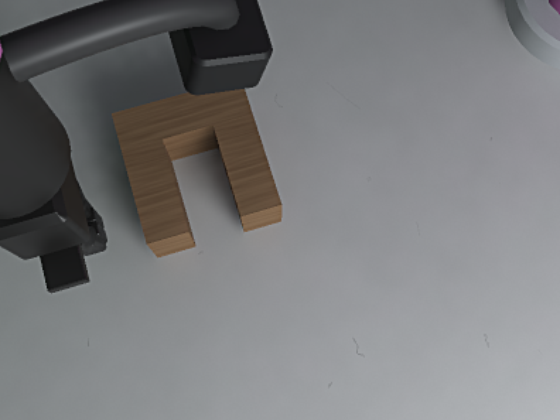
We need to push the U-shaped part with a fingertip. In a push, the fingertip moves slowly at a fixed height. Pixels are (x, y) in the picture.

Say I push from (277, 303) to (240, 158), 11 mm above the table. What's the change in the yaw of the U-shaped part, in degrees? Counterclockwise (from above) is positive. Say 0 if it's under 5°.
32
